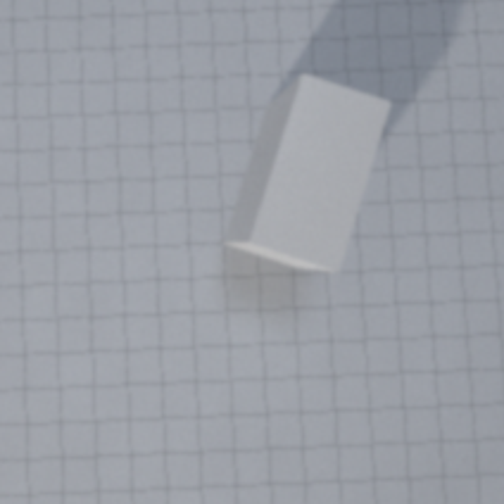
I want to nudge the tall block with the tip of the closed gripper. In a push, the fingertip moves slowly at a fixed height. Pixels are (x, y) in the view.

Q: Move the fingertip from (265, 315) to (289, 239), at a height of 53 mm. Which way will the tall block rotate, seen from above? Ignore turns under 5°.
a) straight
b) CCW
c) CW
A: a
